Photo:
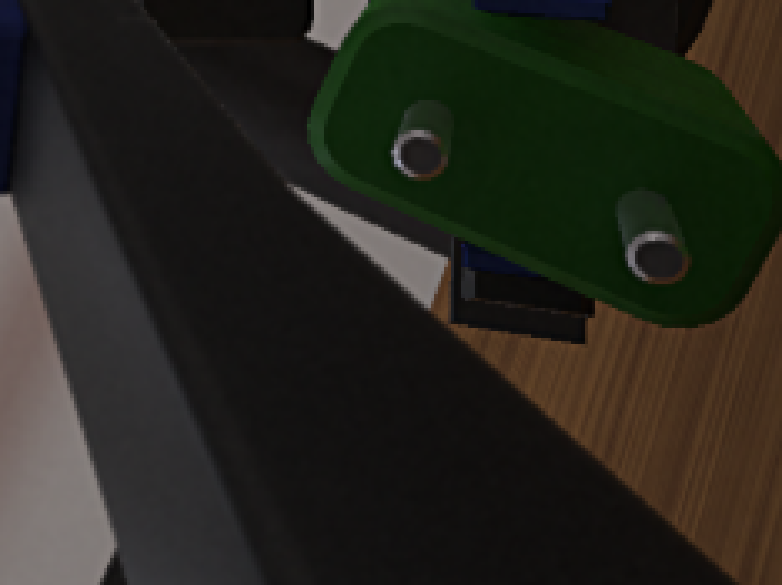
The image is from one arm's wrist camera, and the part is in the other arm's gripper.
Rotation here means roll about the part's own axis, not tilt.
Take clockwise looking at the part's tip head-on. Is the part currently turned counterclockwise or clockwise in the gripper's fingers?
Clockwise
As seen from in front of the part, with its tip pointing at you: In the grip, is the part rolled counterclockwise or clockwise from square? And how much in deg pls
Clockwise, 20°
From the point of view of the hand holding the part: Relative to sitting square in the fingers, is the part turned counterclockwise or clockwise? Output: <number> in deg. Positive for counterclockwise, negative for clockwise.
20
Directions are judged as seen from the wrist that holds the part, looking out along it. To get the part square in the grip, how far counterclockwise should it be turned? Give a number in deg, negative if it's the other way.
-20
